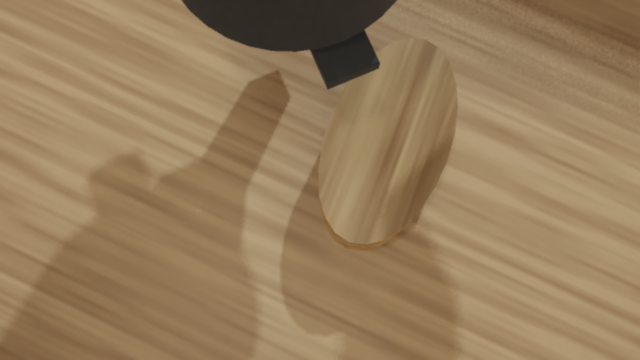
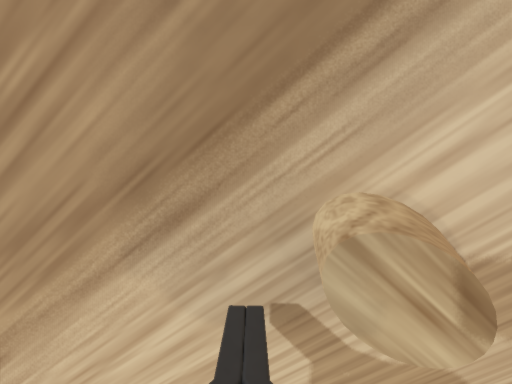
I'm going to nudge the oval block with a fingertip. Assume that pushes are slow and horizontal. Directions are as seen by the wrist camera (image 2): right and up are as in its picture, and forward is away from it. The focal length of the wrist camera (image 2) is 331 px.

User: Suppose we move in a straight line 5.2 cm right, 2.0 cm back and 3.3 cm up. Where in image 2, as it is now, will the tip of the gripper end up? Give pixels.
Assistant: [400, 240]

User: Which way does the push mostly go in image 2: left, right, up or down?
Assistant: right

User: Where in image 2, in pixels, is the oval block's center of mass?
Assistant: [400, 283]

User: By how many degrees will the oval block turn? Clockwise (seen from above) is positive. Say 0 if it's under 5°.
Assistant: 42
